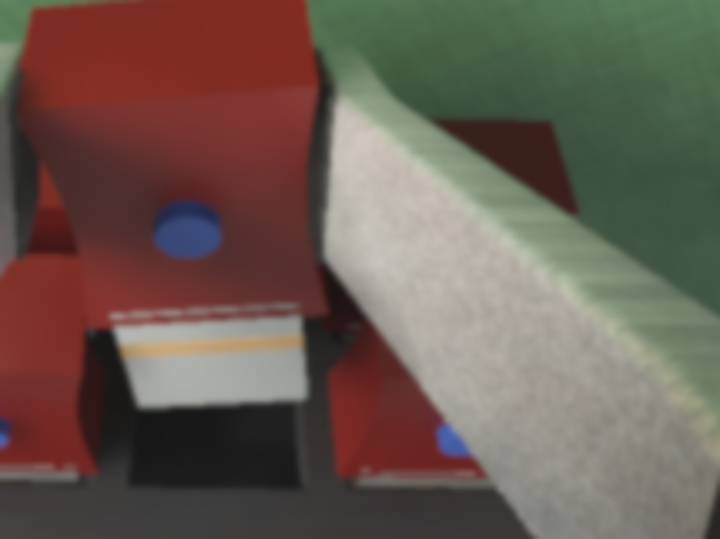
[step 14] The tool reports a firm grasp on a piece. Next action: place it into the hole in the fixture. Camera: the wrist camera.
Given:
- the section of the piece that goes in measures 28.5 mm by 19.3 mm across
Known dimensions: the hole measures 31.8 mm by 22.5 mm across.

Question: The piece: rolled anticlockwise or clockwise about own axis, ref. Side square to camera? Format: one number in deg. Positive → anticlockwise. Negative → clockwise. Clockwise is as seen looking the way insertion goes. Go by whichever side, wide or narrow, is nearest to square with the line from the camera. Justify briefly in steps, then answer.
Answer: Across its leading end, its midline runs from [146, 358] to [298, 350]
Square to the camera, that would run from [146, 368] to [296, 340]
So it's rolled about 8° clockwise
Answer: -8
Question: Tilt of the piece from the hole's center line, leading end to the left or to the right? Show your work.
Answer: Leading end at [221, 354]
50 mm back along its center line: [187, 170]
If it were straight, that would be at [238, 208]
The difference has a component of 56.2 px to the left
At about 7.14 px/mm, that's 56.2 / 7.14 = 7.9 mm
Its rear end leans asin(7.9 / 50) = 9° that way, so its leading end points to the right
Answer: Right
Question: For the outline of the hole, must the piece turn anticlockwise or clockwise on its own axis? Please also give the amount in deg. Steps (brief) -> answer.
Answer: Across its leading end, its midline runs from [146, 358] to [298, 350]
Matched to the hole, that would run from [146, 358] to [298, 350]
So it's rolled about 0°
Answer: 0°
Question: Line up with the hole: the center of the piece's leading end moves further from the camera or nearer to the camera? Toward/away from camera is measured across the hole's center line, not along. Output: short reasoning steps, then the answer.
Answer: Leading end at [221, 354], hole at [216, 422]
Gap along the axis ≈ 23.9 mm
Pushed straight in, it lands at [216, 403]
Its miss has a component of 18.2 px further from the camera
Scale that way ≈ 5.12 px/mm
Offset = 18.2 / 5.12 = 3.6 mm
Answer: Nearer
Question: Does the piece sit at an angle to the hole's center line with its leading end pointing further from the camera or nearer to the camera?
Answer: Nearer
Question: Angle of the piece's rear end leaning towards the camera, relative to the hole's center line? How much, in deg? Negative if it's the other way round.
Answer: -7
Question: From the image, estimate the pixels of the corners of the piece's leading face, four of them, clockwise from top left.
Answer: [148, 314], [294, 305], [303, 399], [144, 407]
